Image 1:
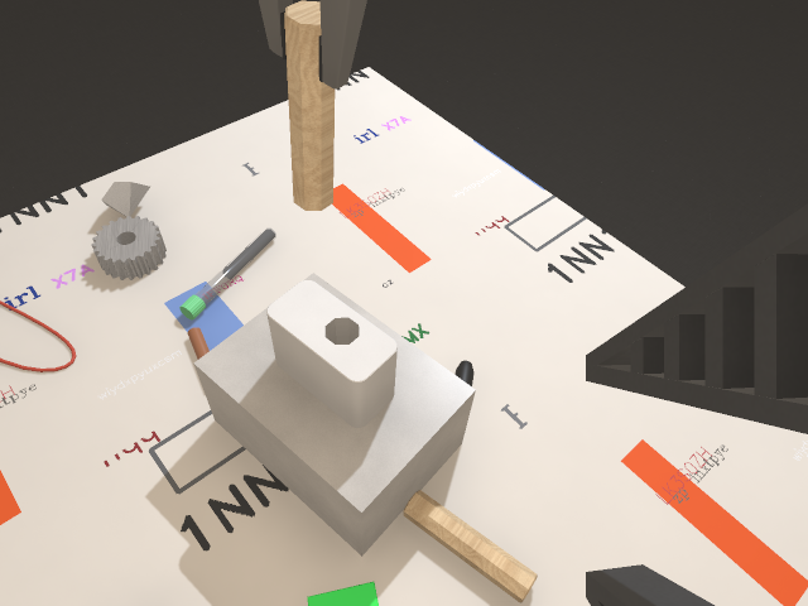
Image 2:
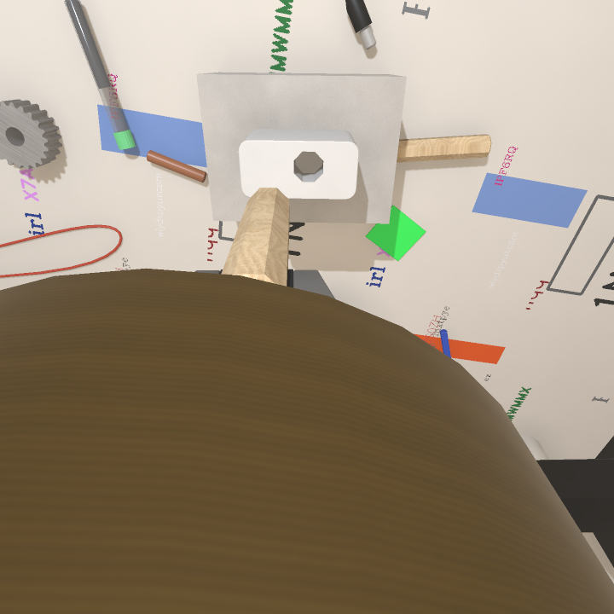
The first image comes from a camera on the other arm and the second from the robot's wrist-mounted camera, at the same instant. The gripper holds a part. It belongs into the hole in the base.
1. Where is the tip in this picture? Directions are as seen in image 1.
[313, 198]

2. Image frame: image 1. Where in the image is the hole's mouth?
[342, 331]

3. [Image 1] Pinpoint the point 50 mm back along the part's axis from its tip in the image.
[311, 101]

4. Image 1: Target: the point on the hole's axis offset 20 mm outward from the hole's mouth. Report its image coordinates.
[341, 307]

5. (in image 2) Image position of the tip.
[269, 207]

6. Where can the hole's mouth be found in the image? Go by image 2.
[308, 167]

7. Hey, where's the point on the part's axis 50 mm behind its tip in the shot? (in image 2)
[261, 252]

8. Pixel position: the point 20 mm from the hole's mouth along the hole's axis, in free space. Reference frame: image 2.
[307, 174]

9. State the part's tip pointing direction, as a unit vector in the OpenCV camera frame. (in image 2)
[-0.03, -0.49, 0.87]

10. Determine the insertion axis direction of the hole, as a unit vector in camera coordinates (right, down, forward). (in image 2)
[0.02, -0.51, 0.86]

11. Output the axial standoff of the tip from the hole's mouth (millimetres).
84 mm

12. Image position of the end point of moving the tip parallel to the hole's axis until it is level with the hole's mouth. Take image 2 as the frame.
[283, 165]

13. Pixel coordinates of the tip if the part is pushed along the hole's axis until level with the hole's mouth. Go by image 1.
[323, 314]

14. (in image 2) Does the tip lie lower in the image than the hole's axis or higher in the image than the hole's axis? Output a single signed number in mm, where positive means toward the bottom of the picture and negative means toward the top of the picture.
-1

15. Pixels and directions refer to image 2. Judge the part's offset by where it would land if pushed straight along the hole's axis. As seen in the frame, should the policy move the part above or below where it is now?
Below
